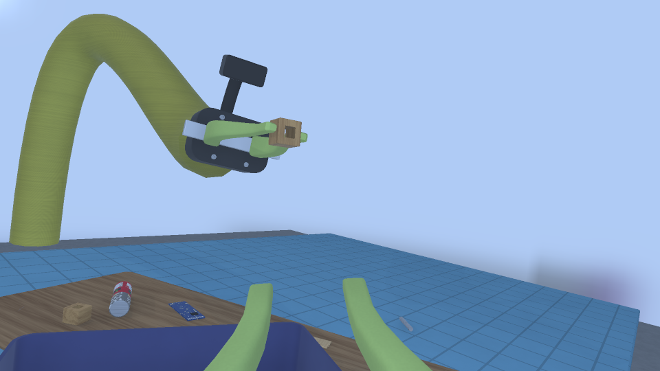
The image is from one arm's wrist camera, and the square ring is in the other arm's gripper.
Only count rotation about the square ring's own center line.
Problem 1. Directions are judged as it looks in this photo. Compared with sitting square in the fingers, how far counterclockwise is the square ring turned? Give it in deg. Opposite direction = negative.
6.6
